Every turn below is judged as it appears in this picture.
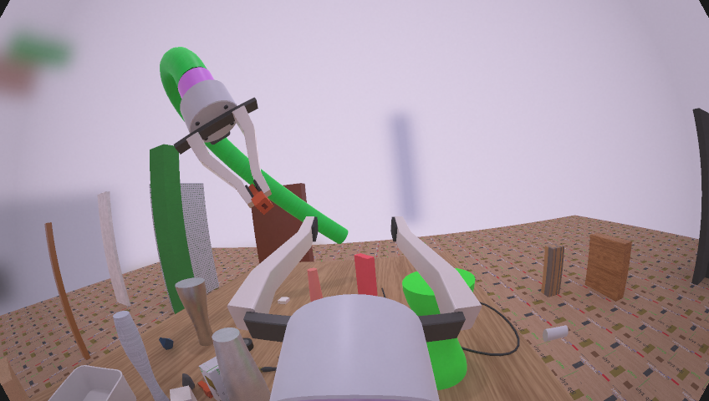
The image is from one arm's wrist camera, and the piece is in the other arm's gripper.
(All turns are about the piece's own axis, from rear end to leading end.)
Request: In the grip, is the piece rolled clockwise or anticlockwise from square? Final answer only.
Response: Anticlockwise
